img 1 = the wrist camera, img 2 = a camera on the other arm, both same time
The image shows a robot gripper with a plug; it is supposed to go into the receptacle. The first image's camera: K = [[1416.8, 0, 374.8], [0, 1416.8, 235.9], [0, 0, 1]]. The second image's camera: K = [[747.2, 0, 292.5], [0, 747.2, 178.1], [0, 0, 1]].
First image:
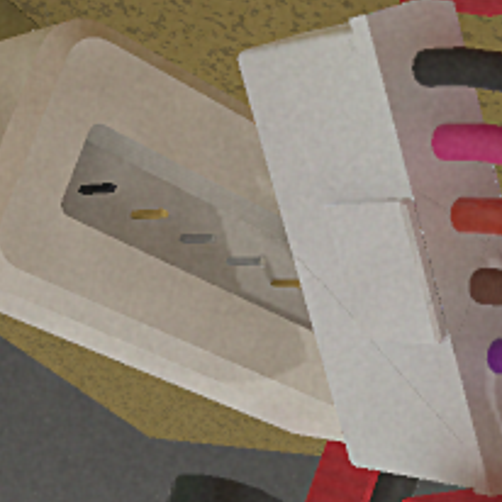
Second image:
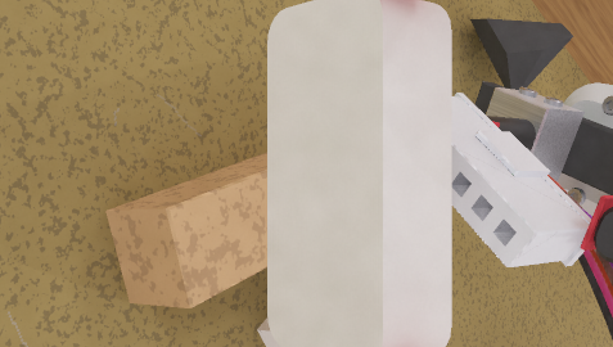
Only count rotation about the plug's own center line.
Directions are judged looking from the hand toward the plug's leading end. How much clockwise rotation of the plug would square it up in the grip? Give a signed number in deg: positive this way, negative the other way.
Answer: 18
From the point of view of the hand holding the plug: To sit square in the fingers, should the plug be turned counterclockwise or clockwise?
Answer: Clockwise
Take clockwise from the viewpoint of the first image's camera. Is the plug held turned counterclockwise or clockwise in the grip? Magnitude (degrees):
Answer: Counterclockwise, 18°
